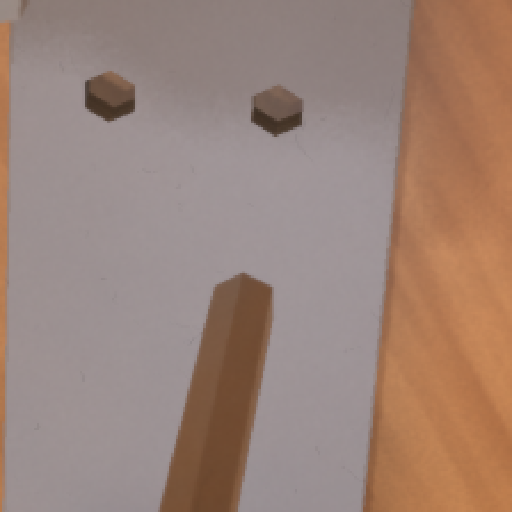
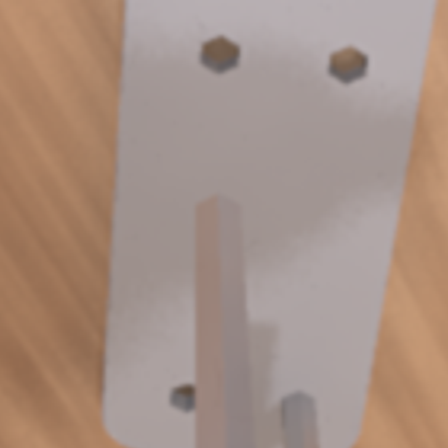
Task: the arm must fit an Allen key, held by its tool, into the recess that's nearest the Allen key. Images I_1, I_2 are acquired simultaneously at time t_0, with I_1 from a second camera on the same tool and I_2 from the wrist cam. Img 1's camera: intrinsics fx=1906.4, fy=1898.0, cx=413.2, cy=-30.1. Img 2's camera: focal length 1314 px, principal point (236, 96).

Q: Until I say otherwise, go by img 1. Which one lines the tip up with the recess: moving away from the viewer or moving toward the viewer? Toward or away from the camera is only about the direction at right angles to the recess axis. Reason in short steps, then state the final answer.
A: Img 1: tip at (244, 299), recess at (277, 110)
Img 2: tip at (218, 213), recess at (219, 55)
Let g be the gap along the axis, d the offset away from img 1's camera, and s the offset to the right in img 1
s ≈ -0.1 mm
In img 1 it looks 18.8 mm out along the axis: 0.44 g + 0.9 d = 18.8
In img 2 it looks 19.9 mm out along the axis: 0.44 g - 0.89 d - 0.14 s = 19.9
Solving: g = 44.0 mm, d = -0.6 mm
Final answer: away
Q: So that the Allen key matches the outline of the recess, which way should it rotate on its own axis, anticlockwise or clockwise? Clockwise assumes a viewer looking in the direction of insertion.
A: clockwise
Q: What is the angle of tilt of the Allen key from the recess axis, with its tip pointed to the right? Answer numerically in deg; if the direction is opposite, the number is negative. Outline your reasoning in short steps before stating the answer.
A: Tip at (244, 299)
30 mm back along its center line: (204, 486)
If it were straight, that would be at (212, 489)
The difference has a component of 8.7 px to the left
At about 12.01 px/mm, that's 8.7 / 12.01 = 0.7 mm
Its tail end leans asin(0.7 / 30) = 1° that way, so its tip points to the right
Final answer: 1
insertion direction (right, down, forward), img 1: [0.01, -0.37, 0.93]
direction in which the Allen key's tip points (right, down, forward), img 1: [0.03, -0.36, 0.93]
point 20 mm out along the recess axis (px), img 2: (219, 116)
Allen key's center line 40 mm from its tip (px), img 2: (224, 437)
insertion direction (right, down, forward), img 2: [-0.01, -0.46, 0.89]
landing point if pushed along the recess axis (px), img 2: (219, 60)
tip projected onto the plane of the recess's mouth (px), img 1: (277, 104)
